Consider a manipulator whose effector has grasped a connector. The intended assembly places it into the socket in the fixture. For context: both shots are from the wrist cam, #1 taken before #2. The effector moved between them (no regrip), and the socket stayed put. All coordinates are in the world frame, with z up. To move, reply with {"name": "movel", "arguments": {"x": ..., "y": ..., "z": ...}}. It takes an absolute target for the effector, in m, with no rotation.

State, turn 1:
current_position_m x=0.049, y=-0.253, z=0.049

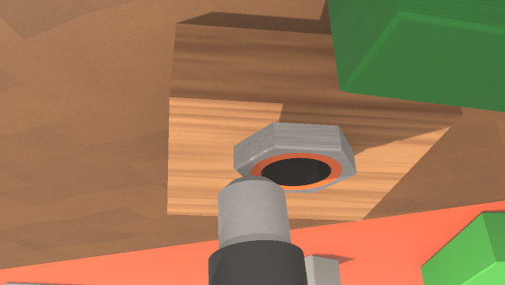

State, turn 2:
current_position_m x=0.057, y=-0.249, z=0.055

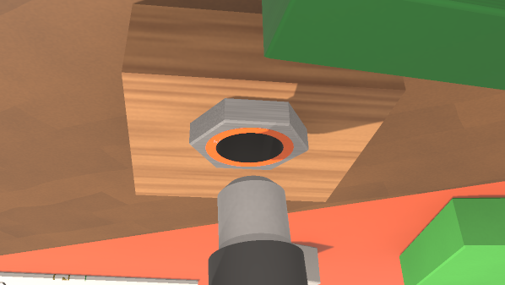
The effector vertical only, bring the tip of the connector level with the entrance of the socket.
{"name": "movel", "arguments": {"x": 0.057, "y": -0.249, "z": 0.047}}
